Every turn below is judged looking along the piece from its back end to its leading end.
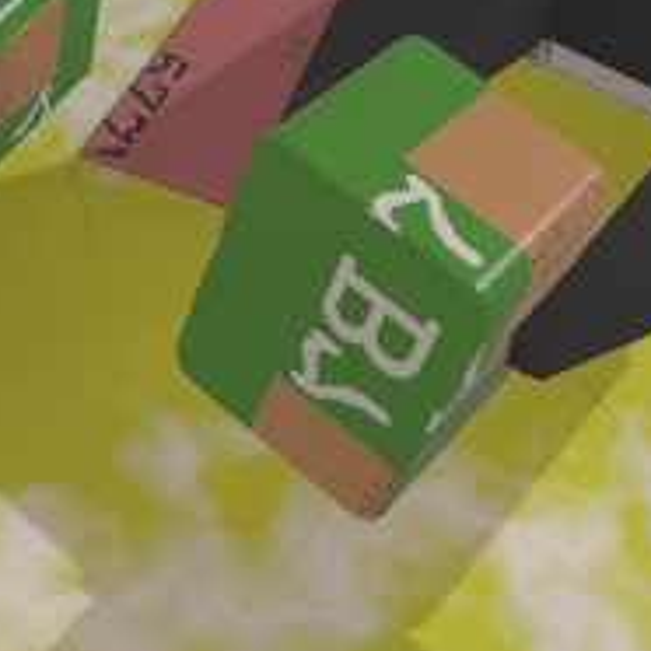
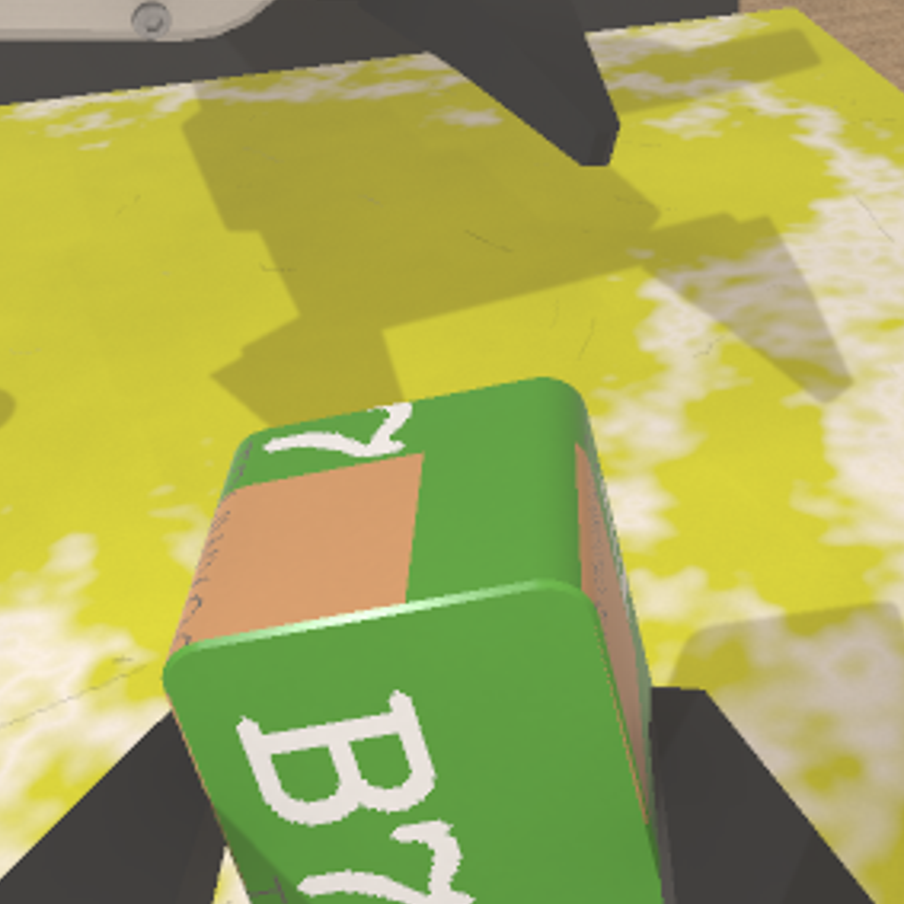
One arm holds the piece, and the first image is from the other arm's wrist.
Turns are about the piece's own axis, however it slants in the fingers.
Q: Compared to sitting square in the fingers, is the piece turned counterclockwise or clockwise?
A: counterclockwise
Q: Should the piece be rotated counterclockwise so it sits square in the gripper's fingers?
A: no
